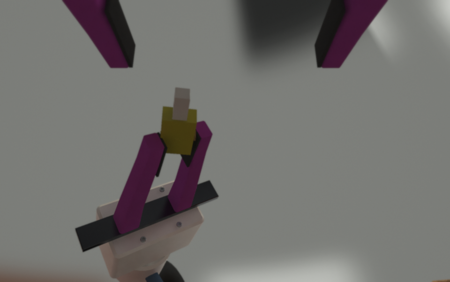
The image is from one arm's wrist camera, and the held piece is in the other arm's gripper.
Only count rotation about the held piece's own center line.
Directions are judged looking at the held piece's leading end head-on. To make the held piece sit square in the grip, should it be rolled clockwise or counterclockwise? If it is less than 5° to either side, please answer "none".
counterclockwise
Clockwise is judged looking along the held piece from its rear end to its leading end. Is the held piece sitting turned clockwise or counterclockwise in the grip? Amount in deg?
counterclockwise, 28.0°
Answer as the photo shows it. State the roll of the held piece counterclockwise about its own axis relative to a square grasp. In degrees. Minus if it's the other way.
-28.0
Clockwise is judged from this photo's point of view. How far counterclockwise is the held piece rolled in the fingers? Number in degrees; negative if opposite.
-28.0
